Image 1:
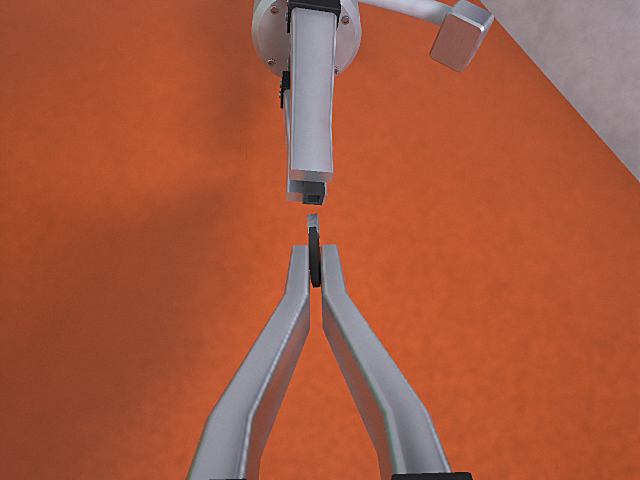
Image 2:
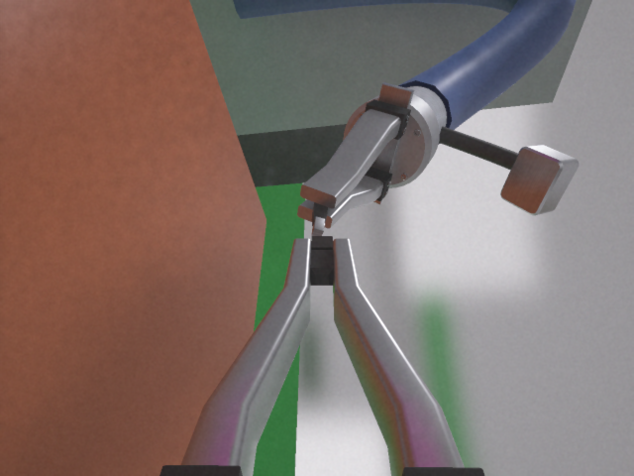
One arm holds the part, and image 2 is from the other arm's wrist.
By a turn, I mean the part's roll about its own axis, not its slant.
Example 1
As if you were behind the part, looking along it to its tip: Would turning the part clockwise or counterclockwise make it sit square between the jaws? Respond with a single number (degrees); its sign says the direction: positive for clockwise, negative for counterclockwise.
9.0

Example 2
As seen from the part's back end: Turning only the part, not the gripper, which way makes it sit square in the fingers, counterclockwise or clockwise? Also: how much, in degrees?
Clockwise, 9.0 deg
